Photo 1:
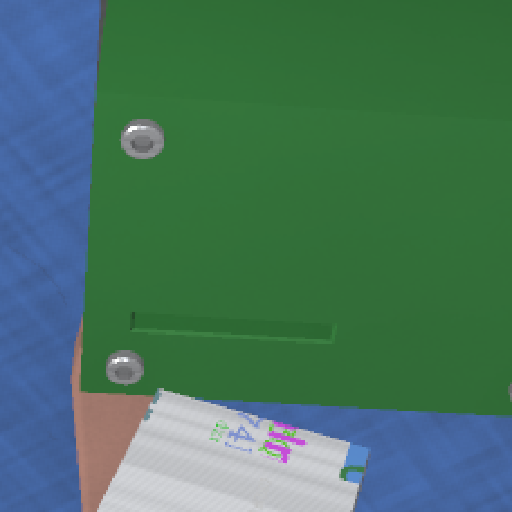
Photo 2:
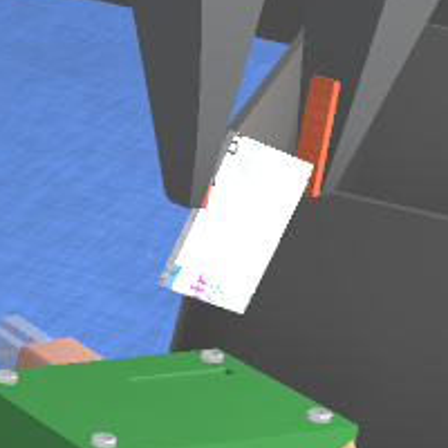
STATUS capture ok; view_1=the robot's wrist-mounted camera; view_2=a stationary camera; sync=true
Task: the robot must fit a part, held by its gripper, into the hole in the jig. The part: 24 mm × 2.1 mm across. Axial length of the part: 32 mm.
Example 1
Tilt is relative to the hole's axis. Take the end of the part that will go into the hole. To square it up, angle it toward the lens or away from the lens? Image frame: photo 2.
Away from the lens
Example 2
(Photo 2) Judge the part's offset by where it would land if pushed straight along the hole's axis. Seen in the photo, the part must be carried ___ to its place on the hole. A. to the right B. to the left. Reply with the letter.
B
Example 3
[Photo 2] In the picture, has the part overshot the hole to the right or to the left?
It has overshot to the right.
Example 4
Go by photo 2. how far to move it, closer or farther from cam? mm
farther, 5 mm
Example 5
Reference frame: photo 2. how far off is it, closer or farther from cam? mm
closer, 5 mm
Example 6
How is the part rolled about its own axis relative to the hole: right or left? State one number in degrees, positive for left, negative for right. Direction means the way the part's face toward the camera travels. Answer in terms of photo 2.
-4
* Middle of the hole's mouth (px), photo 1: (233, 328)
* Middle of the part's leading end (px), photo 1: (261, 423)
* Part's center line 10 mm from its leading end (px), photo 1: (233, 495)
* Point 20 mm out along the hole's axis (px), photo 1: (237, 464)
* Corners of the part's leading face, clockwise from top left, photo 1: (159, 387), (370, 447), (368, 461), (158, 401)
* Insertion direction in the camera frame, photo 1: [-0.01, -0.50, 0.87]
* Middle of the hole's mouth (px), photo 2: (181, 375)
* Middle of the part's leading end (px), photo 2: (200, 299)
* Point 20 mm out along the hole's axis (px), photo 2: (198, 282)
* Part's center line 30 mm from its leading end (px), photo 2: (268, 158)
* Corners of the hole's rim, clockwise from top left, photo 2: (128, 378), (225, 368), (233, 372), (136, 383)
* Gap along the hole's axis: 1.8 cm
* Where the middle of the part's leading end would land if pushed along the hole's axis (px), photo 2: (185, 384)
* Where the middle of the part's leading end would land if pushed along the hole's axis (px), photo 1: (255, 303)
